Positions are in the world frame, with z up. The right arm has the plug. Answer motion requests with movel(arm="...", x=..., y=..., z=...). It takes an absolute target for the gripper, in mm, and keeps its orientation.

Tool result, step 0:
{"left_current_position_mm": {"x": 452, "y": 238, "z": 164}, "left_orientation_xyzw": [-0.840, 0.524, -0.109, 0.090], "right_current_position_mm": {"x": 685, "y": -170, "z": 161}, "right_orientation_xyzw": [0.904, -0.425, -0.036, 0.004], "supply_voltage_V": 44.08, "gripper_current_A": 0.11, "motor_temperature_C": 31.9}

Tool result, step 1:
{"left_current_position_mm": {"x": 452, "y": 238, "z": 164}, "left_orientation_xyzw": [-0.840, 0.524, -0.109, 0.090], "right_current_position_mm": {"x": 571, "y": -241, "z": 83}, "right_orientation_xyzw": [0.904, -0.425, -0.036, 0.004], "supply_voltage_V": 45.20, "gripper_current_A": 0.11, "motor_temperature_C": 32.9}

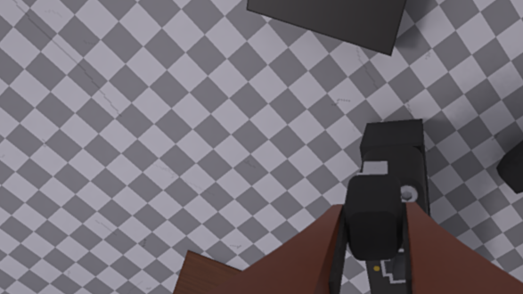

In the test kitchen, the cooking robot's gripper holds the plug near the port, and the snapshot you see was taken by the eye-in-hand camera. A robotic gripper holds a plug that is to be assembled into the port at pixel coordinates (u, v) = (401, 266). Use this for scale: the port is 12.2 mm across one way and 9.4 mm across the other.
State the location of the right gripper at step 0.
{"x": 685, "y": -170, "z": 161}

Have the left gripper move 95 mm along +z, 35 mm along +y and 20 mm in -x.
movel(arm="left", x=432, y=273, z=259)
